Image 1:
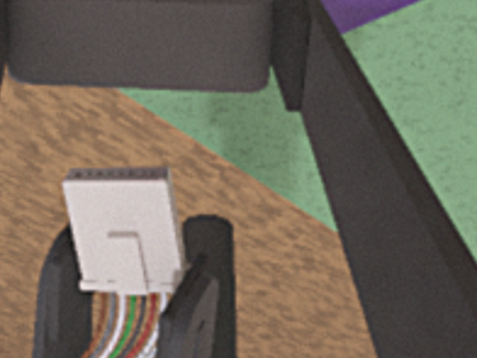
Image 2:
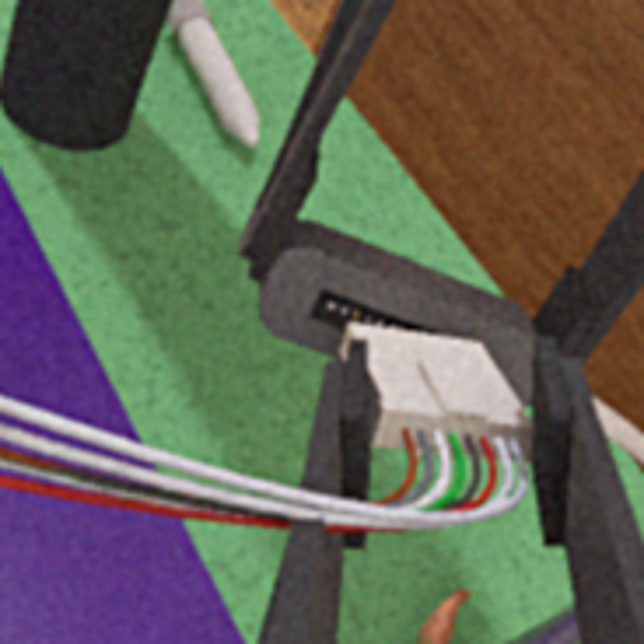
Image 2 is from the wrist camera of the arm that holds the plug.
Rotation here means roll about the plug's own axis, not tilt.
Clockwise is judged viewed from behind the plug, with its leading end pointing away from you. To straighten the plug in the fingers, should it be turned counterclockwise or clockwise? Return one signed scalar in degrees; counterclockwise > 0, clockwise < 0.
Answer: 17

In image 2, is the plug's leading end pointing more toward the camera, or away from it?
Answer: Away

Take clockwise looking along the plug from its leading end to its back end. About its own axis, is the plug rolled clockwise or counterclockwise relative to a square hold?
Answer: Counterclockwise

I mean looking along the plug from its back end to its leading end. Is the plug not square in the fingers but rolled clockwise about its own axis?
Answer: Yes
